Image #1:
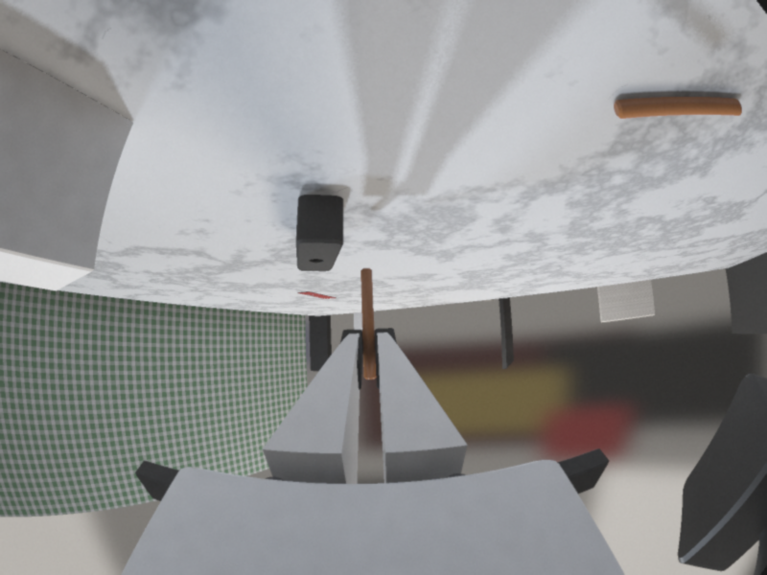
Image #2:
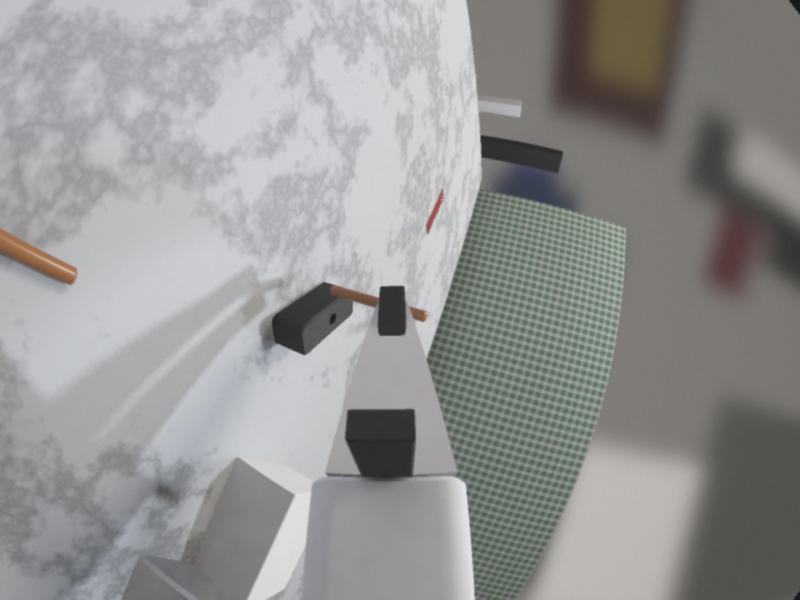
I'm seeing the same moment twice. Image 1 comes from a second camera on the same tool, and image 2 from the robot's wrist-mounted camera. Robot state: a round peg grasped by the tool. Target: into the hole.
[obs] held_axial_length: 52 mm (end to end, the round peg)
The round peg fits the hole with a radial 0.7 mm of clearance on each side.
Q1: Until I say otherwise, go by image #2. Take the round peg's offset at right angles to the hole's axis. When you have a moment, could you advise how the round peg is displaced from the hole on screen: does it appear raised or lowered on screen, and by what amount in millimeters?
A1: Raised, 15.6 mm
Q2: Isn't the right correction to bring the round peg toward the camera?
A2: No
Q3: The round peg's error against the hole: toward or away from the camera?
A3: Toward
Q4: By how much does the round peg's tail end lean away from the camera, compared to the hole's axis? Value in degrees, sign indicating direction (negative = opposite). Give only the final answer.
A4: 0
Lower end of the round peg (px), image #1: (366, 268)
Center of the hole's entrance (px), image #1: (316, 260)
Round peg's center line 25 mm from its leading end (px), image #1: (368, 320)
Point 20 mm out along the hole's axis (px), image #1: (316, 301)
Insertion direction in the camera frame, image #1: [-0.04, -0.99, 0.15]
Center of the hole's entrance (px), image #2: (333, 319)
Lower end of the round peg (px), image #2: (332, 289)
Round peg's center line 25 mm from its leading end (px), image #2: (374, 301)
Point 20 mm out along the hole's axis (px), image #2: (362, 329)
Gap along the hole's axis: 5.1 mm
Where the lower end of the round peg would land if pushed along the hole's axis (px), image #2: (325, 287)
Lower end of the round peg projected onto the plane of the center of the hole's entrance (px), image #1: (366, 258)
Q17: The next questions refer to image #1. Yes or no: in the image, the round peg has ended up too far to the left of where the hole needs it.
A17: No
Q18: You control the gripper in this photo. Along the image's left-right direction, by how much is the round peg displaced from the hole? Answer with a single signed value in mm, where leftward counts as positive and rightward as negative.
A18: -24.4 mm
